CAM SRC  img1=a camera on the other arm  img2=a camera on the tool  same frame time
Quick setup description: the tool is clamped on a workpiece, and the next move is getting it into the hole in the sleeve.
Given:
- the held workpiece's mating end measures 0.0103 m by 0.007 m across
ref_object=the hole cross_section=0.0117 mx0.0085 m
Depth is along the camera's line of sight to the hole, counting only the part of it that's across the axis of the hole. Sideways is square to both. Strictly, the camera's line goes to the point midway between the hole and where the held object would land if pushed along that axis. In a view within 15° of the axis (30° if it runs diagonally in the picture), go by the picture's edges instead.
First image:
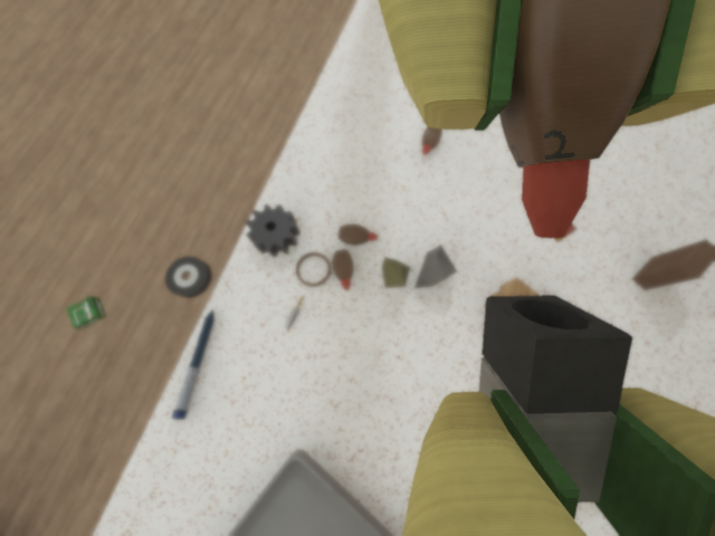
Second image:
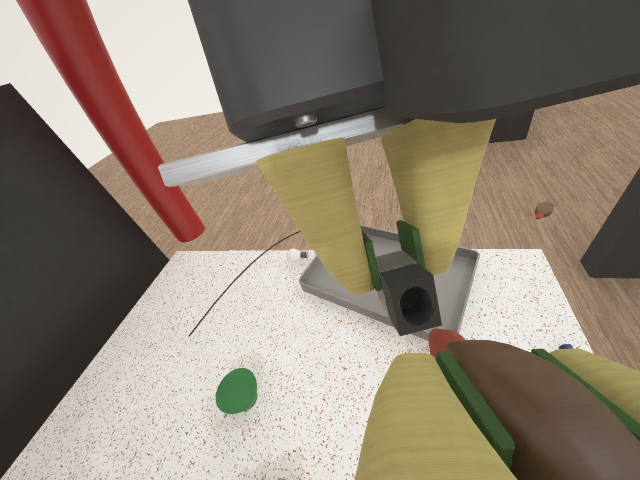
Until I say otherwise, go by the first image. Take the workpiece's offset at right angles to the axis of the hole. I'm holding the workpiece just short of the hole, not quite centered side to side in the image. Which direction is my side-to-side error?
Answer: Leftward.

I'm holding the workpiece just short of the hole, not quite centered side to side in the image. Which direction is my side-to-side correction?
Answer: Rightward.

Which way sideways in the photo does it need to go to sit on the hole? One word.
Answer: right

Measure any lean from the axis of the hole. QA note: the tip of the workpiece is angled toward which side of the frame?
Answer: Right

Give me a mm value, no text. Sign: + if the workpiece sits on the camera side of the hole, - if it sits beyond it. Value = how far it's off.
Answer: -2

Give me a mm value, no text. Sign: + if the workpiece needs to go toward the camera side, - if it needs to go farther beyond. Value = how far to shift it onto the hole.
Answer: 2

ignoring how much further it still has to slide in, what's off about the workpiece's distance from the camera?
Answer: it's too far
